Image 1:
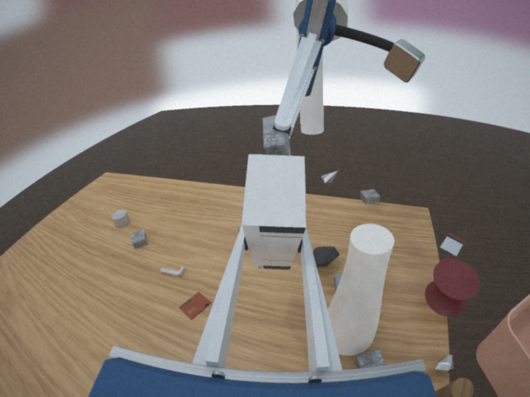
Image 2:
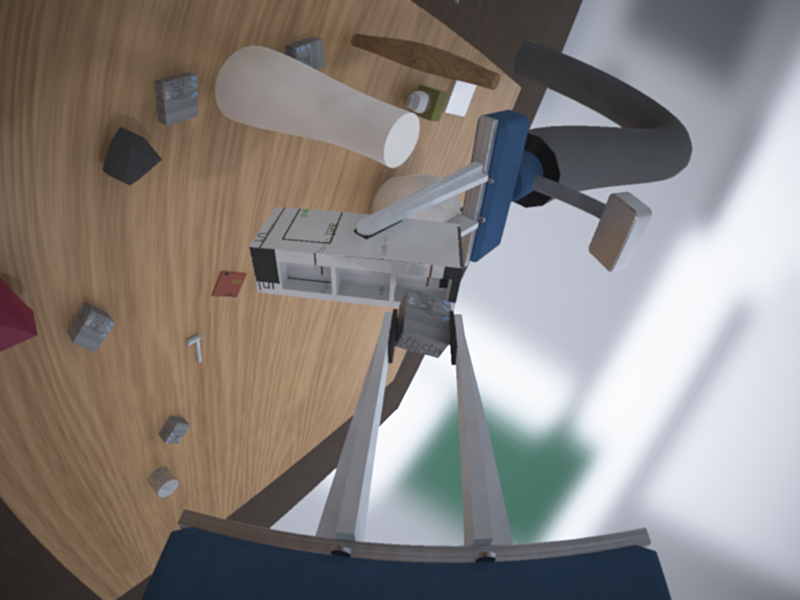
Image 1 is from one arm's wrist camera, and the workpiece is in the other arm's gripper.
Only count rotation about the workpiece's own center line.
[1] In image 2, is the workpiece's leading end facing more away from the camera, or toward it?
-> away
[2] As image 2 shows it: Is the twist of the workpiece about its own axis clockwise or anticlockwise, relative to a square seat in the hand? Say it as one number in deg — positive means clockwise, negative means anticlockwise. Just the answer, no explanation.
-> 20.8
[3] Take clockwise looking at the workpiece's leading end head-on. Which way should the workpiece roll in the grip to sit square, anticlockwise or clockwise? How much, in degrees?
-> clockwise, 20.8°
